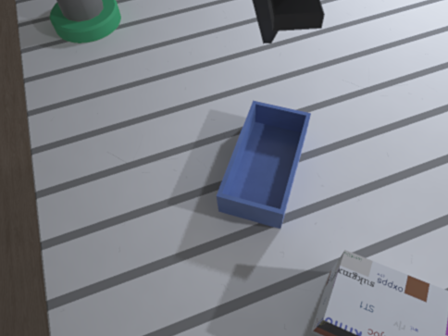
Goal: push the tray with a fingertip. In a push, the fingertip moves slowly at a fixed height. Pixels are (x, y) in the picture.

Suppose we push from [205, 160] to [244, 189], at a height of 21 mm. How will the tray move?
It slides, and turns counterclockwise by about 25° (seen from above).
